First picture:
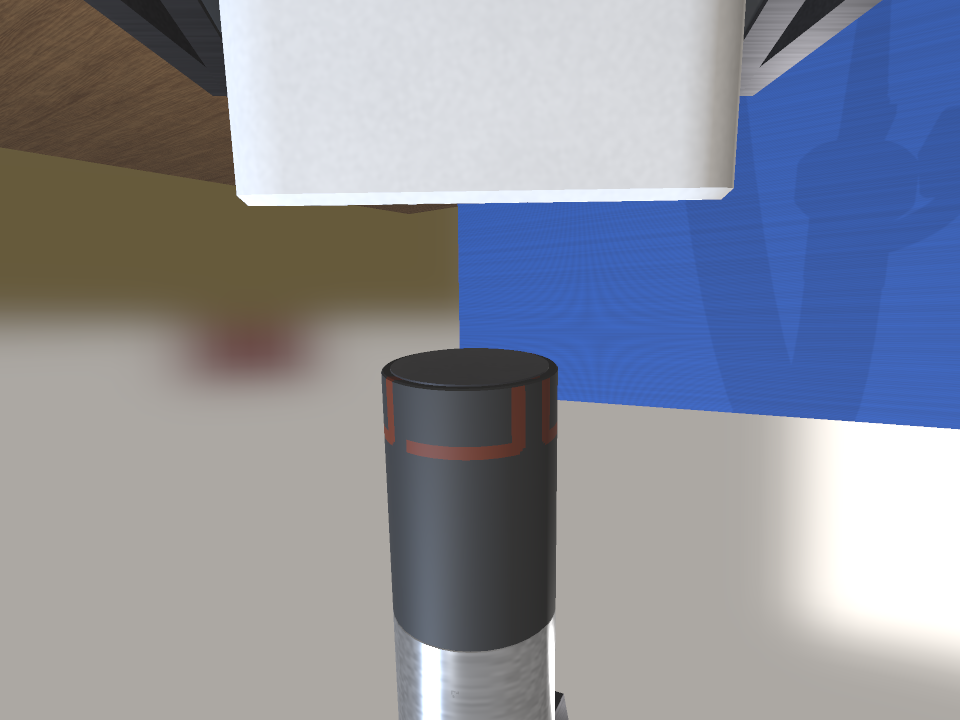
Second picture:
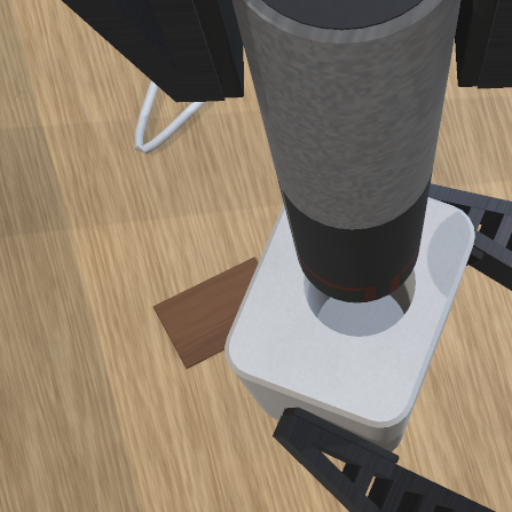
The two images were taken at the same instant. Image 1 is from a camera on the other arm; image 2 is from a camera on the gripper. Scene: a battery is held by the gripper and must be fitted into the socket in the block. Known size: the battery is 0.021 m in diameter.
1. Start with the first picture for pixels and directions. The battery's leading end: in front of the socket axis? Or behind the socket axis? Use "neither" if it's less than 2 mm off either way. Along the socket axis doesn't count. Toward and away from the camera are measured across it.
neither
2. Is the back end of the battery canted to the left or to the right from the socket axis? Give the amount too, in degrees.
0.1° right
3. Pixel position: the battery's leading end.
[469, 364]
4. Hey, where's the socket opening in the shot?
[468, 203]
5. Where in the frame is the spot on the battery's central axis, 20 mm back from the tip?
[472, 518]
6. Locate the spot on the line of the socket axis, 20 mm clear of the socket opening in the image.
[472, 374]
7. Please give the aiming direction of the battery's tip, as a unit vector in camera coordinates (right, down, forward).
[-0.02, -0.97, -0.23]
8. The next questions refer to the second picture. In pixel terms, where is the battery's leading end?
[357, 244]
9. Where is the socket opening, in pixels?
[359, 282]
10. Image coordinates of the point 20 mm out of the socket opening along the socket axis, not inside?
[358, 243]
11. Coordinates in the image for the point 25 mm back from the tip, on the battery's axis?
[354, 176]
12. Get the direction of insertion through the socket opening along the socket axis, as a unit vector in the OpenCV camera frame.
[0.03, 0.16, 0.99]
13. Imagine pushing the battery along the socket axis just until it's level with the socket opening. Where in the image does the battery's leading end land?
[358, 280]
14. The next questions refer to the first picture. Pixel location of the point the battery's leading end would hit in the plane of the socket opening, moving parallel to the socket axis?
[466, 203]
